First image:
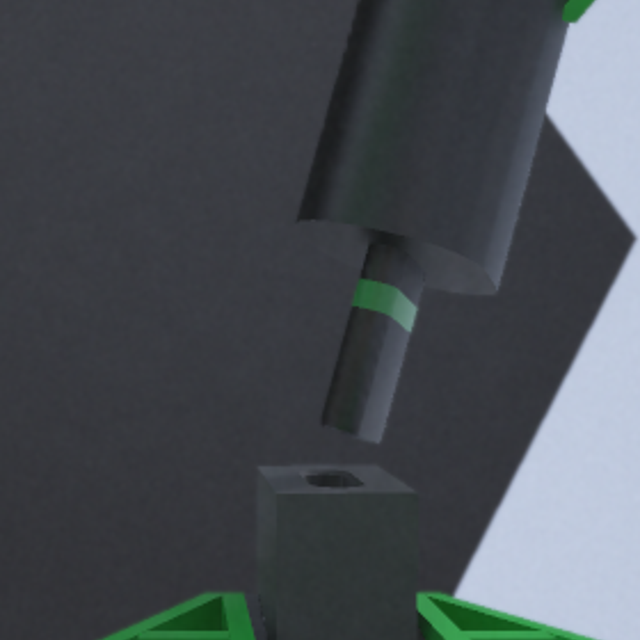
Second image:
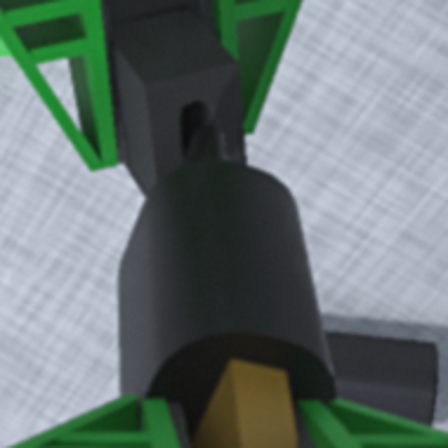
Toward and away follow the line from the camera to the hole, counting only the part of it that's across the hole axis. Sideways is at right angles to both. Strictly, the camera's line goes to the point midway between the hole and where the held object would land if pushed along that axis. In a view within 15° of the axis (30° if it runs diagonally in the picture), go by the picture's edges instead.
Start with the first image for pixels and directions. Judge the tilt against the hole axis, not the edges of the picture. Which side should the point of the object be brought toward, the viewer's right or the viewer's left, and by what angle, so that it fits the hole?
The viewer's right, 15°
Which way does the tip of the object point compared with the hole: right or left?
Left
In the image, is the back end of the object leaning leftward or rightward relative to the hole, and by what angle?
Rightward, 15°
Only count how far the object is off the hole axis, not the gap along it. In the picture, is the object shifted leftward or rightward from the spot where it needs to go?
It's shifted rightward.
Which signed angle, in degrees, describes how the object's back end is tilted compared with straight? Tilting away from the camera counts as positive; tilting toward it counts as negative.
+7°
